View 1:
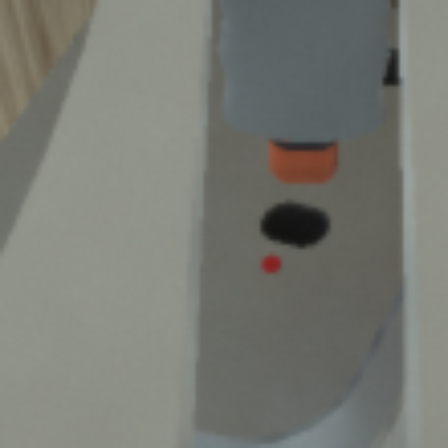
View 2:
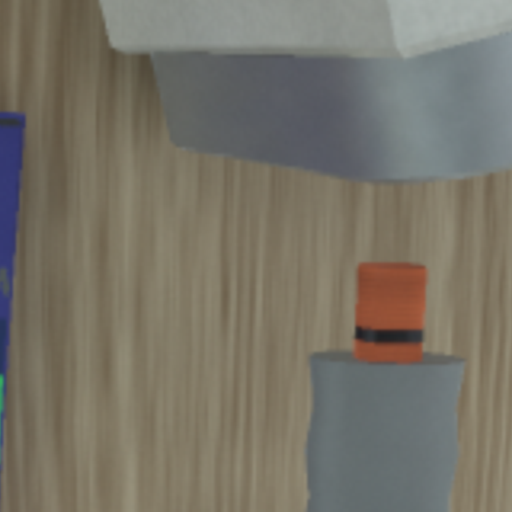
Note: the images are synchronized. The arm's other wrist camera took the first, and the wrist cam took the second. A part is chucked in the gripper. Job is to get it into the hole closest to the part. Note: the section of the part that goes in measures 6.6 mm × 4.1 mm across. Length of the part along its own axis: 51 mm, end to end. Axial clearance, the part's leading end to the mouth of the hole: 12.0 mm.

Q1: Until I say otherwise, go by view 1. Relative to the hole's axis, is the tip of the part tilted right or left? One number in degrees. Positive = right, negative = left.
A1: -11.2

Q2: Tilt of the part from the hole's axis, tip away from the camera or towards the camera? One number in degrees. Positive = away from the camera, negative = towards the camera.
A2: 10.0

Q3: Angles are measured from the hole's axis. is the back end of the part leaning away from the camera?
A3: no

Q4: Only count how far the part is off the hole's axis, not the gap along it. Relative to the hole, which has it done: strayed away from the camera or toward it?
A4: toward

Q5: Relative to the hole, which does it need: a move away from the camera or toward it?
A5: away

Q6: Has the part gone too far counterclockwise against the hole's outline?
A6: Yes

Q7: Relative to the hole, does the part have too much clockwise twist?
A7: No.

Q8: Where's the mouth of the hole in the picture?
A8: (295, 224)

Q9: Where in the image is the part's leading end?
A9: (303, 166)

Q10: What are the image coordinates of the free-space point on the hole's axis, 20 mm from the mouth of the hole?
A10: (246, 97)

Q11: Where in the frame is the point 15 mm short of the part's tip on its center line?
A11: (304, 73)

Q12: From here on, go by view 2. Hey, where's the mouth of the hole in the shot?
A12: (404, 128)

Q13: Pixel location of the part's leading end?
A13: (392, 265)

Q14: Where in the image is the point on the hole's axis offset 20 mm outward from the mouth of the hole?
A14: (440, 328)

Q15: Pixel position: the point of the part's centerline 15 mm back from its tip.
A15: (384, 420)

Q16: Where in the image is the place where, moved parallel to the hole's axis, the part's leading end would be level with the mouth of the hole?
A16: (368, 141)

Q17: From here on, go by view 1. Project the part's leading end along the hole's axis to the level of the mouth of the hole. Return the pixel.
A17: (330, 241)

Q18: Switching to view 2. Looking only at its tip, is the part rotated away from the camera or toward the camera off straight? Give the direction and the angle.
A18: Away from the camera, 7.4°

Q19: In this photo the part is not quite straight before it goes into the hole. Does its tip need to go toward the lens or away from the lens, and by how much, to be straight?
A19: Toward the lens, 7.4°
